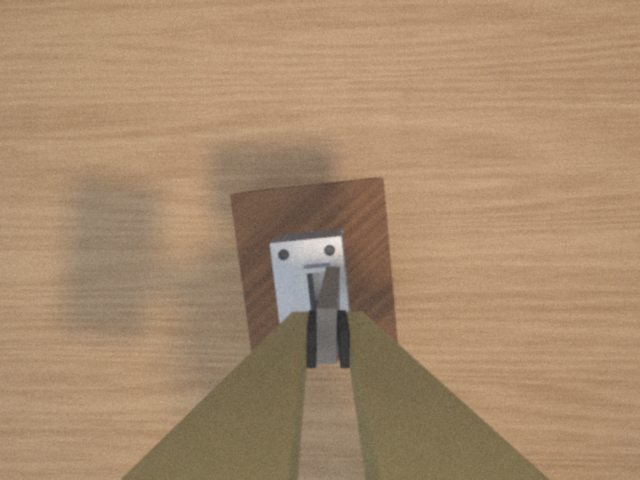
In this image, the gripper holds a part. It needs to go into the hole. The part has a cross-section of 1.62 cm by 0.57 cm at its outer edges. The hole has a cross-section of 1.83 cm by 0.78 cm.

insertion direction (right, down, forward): [0.06, -0.15, 0.99]
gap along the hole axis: 2.4 mm
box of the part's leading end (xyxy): [326, 266, 340, 305]

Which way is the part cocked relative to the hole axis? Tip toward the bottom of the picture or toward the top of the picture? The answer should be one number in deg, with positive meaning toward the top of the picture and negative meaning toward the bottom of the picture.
0
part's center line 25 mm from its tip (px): (330, 303)

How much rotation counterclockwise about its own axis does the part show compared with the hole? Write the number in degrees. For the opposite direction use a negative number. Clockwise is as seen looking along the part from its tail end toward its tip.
-6
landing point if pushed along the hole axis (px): (333, 284)
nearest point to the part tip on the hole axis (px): (317, 295)

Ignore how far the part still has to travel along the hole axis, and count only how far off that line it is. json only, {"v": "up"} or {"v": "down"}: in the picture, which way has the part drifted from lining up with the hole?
{"v": "up"}

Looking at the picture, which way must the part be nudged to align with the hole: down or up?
Down
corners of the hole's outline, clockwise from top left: (306, 273), (325, 271), (329, 314), (311, 316)
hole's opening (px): (318, 294)
